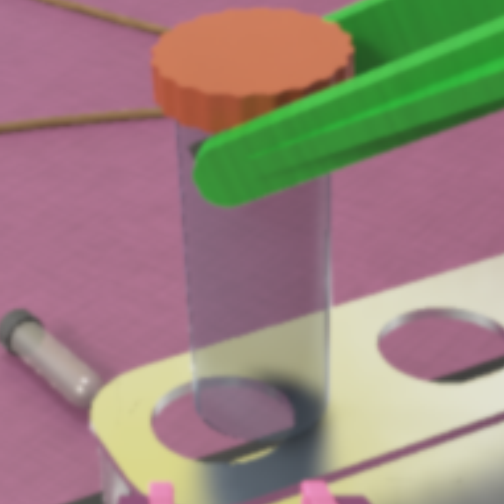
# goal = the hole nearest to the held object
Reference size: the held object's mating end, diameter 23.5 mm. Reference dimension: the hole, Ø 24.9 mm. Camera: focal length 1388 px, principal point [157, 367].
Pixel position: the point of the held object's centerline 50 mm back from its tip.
[254, 147]
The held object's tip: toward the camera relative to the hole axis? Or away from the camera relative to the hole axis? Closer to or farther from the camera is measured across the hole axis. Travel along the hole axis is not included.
away
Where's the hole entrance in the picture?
[222, 417]
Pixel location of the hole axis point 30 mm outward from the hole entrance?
[215, 269]
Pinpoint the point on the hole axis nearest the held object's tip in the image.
[221, 414]
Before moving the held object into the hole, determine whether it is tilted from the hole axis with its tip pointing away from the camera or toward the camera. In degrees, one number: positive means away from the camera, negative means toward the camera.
3
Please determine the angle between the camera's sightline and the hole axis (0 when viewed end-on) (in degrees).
53 deg
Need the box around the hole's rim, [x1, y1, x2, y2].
[150, 375, 293, 463]
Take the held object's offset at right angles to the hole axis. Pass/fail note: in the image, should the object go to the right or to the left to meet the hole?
To the left
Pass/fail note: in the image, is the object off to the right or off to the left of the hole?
Off to the right
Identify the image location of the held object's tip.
[261, 401]
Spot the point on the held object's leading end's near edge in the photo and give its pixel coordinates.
[263, 441]
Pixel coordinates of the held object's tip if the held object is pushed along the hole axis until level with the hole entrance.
[261, 404]
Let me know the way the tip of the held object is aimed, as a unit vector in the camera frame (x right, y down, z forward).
[0.07, 0.79, 0.61]
